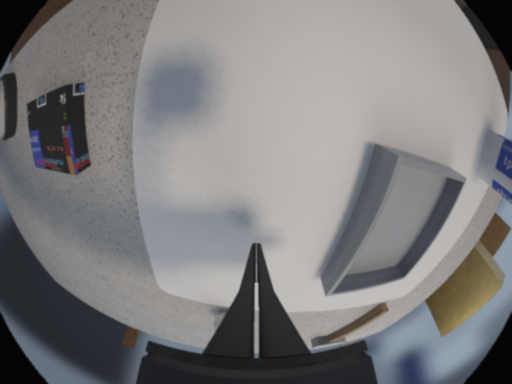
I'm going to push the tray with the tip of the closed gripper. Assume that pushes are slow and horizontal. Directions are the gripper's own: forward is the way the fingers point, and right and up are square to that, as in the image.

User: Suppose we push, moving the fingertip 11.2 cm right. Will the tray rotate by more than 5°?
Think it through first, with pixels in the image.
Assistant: The push goes from [256, 244] to [396, 232].
In the image, it goes mostly right.
The center of mass is at [397, 231].
The push's line passes through the center of mass.
Pushing right, through the center of mass, slides it with almost no turn.
Answer: No.

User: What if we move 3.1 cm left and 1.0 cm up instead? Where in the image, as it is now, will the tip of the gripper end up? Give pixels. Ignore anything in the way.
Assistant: [205, 232]

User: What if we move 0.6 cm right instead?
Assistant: [265, 244]

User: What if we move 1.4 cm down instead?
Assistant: [256, 258]

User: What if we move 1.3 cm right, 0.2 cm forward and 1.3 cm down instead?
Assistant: [275, 256]
